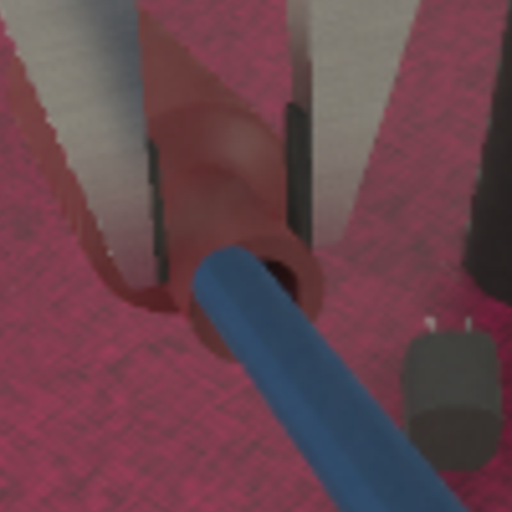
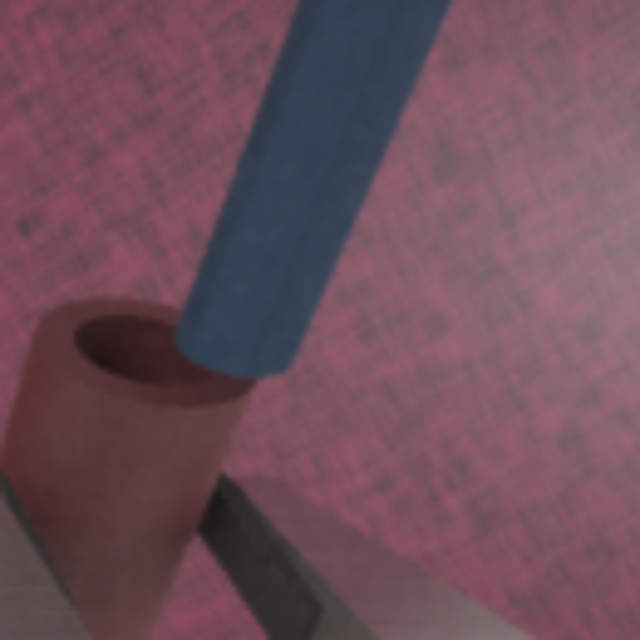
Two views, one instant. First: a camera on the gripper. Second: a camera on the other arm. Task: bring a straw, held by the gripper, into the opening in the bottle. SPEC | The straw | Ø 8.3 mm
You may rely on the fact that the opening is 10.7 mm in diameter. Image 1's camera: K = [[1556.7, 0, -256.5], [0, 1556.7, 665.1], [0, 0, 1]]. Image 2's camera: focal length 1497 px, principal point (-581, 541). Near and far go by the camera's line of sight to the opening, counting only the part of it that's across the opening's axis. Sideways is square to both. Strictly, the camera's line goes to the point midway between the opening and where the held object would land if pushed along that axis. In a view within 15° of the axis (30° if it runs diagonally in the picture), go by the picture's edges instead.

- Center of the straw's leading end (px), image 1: (227, 280)
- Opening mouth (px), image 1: (256, 300)
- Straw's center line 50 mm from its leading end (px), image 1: (354, 450)
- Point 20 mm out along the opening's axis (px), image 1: (302, 360)
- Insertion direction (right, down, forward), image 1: [0.02, -0.54, 0.84]
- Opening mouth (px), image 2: (144, 349)
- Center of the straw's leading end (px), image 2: (233, 347)
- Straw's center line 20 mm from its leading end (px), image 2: (337, 89)
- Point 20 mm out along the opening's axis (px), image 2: (231, 103)
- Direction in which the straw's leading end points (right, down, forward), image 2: [0.00, 0.77, 0.63]
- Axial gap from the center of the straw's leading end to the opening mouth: 3 mm
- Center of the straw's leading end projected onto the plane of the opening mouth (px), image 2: (220, 381)
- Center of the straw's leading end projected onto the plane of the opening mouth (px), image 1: (221, 272)

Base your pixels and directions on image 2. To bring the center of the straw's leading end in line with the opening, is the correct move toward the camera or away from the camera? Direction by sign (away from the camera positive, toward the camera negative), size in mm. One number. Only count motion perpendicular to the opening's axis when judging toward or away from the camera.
2

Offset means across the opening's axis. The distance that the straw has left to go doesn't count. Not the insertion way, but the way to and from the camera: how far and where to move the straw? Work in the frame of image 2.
2 mm farther from the camera

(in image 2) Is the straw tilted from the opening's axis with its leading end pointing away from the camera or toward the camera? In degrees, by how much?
Away, 0.5°

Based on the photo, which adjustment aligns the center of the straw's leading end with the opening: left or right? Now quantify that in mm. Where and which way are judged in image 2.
Left, 6 mm

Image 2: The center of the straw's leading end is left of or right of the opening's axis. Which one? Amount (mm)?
Right, 6 mm

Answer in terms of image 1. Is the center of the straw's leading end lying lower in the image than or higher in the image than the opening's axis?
Higher

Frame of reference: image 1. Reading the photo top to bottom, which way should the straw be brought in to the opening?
Toward the bottom
